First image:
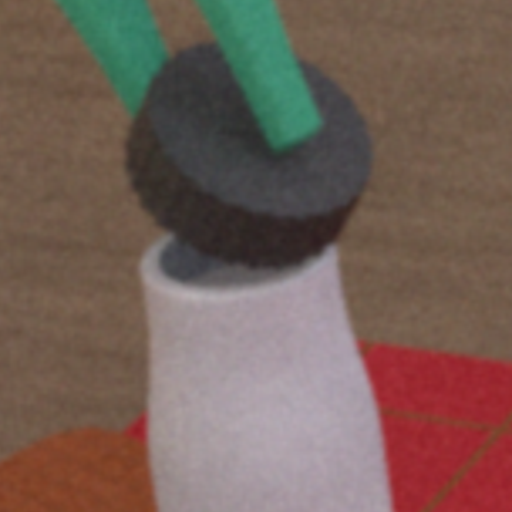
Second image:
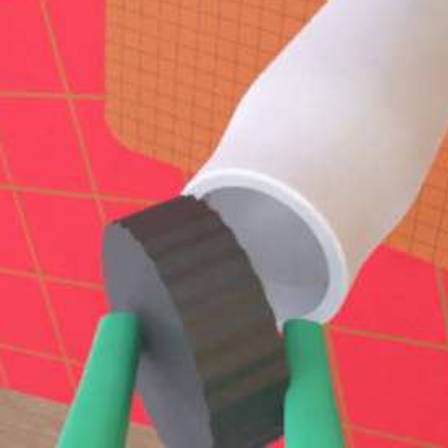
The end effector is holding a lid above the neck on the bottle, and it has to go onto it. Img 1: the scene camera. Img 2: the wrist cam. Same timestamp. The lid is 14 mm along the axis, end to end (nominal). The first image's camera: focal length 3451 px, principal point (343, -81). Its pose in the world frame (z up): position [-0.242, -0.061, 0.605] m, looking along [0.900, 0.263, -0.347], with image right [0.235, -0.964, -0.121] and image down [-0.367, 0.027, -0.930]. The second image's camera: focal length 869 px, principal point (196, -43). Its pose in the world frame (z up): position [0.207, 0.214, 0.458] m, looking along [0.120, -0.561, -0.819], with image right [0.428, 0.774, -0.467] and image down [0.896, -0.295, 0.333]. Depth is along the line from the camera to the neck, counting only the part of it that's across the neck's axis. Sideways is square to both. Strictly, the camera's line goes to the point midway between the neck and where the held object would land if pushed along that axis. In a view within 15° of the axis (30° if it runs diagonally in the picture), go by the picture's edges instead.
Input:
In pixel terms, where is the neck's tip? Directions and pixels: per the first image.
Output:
(236, 250)
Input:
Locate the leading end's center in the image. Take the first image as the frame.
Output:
(236, 178)
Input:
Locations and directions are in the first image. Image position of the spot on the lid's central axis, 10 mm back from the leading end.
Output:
(254, 140)
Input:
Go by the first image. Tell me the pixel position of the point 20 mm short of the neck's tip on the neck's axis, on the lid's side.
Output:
(221, 147)
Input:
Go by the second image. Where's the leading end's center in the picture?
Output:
(223, 313)
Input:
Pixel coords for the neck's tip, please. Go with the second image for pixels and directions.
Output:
(255, 254)
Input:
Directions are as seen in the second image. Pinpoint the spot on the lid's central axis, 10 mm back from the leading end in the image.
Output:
(171, 337)
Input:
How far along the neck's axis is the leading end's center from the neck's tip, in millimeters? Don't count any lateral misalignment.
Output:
13.0 mm
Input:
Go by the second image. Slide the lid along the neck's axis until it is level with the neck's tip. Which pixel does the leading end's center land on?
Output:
(255, 265)
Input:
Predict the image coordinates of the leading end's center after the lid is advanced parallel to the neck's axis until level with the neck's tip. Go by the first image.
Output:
(246, 245)
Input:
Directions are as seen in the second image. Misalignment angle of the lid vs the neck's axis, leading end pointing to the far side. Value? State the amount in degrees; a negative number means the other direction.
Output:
-18
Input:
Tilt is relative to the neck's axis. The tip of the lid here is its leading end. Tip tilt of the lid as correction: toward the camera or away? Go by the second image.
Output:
As correction, the tip should be tilted 18° away from the camera.
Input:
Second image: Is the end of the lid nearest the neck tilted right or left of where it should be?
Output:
right
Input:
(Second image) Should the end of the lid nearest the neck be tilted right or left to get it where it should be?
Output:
left
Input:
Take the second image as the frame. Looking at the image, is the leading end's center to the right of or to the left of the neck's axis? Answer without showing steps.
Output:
right
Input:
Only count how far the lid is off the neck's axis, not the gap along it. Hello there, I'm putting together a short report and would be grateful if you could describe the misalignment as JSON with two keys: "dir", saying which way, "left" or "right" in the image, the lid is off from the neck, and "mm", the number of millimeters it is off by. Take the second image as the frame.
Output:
{"dir": "right", "mm": 1.1}
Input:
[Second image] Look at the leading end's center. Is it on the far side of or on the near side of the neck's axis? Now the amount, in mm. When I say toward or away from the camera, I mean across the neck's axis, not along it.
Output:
2.3 mm to the far side
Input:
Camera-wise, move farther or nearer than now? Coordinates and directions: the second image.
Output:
Nearer
